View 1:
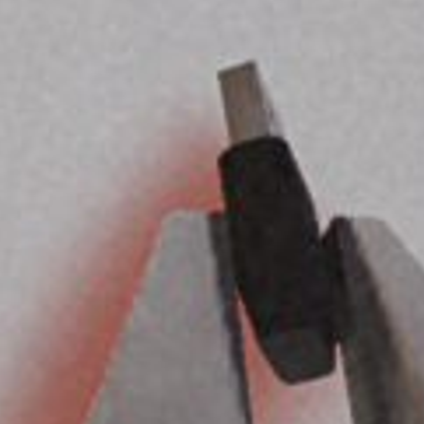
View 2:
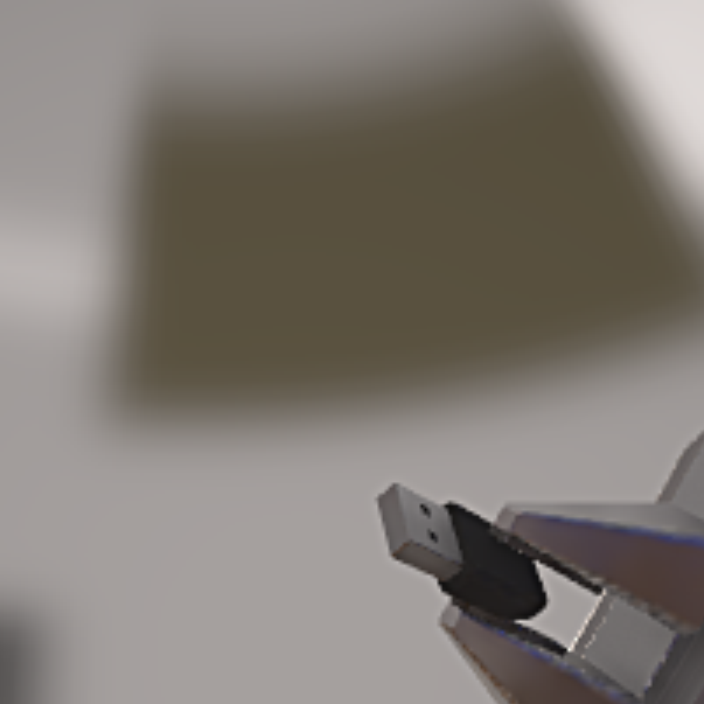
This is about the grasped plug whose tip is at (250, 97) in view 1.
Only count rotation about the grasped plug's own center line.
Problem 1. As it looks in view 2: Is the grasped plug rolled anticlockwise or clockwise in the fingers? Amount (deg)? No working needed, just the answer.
clockwise, 31°

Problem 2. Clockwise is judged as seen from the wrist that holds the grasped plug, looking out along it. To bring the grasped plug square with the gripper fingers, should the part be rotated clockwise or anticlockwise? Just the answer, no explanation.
clockwise

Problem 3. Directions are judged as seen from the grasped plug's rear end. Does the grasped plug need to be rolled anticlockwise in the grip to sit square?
no
